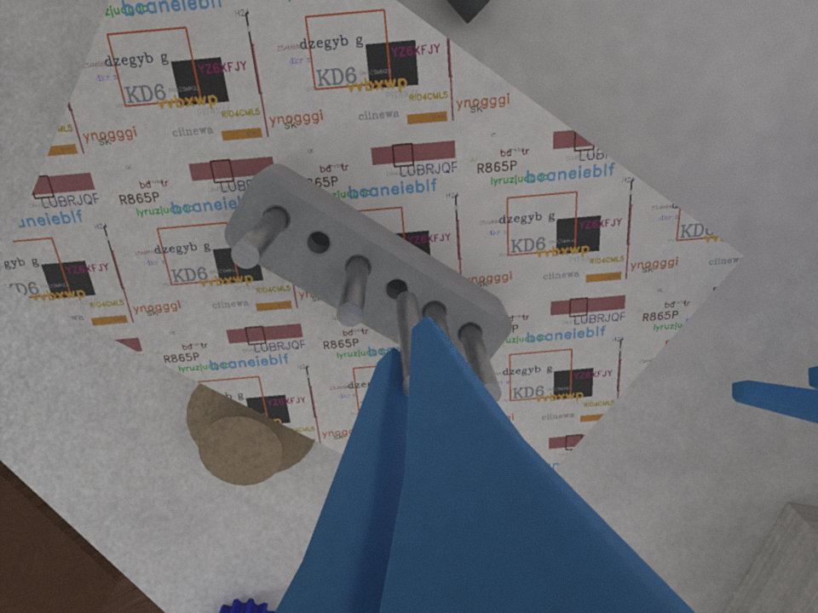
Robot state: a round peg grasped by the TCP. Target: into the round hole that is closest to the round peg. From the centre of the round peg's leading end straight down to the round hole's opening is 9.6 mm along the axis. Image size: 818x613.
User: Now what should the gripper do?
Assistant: Move the round peg 2.5 mm left. Then push it straight in.
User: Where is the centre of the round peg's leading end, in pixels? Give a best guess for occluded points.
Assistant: (406, 301)
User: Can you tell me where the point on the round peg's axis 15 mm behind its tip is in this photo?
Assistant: (409, 325)
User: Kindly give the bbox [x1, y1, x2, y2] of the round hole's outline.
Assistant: [385, 279, 407, 300]
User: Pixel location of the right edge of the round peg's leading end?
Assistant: (417, 300)
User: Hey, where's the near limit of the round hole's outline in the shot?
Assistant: (396, 279)
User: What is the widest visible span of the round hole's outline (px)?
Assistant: 22
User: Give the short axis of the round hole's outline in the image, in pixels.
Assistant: 21
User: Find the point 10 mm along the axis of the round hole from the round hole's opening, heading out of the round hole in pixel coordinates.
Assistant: (397, 303)
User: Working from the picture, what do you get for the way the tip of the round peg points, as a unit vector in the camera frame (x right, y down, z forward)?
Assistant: [-0.05, -0.39, 0.92]
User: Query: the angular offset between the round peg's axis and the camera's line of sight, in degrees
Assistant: 22
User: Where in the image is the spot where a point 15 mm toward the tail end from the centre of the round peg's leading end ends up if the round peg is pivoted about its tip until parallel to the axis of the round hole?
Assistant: (408, 324)
